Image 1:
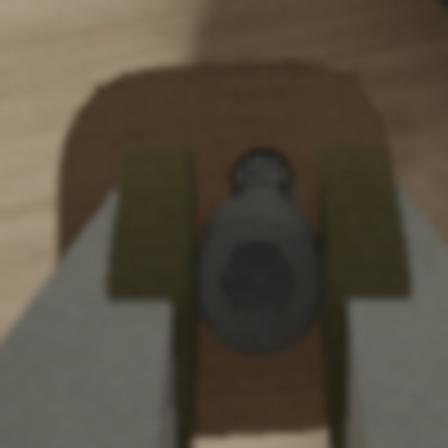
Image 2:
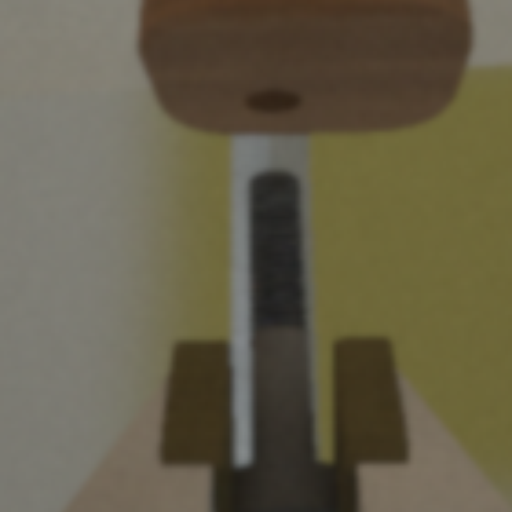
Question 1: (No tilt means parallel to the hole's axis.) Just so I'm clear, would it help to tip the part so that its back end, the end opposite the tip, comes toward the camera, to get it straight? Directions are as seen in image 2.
No
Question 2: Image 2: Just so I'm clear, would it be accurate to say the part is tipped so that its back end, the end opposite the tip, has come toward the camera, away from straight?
Yes
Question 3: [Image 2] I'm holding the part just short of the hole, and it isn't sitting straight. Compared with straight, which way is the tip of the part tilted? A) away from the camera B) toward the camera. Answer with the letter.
A
